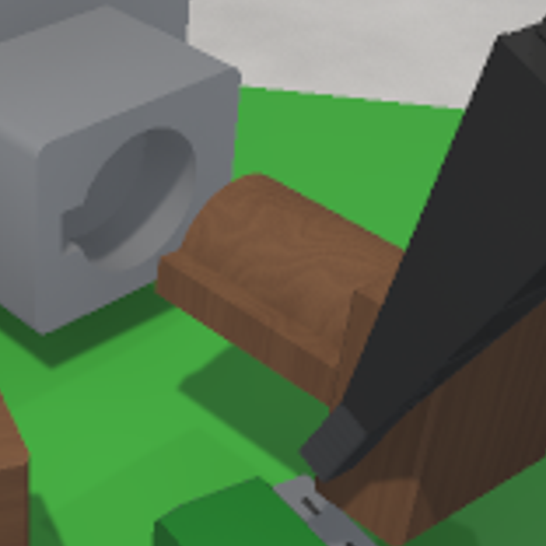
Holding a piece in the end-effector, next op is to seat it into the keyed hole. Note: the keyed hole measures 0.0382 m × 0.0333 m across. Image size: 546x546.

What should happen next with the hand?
Twist the piece 4 degrees counterclockwise, as seen from its rear end. Shift the piece 2.1 mm down in the image and 3.3 mm away from the camera. Then slide it straight in.
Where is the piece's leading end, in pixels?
(231, 244)
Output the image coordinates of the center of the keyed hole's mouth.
(139, 201)
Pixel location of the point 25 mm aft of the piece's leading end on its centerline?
(328, 302)
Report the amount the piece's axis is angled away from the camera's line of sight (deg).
56
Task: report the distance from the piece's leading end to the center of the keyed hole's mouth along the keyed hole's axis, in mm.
27.6
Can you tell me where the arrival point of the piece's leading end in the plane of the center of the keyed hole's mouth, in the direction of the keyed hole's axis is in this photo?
(136, 187)
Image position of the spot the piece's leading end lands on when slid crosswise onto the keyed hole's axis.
(233, 258)
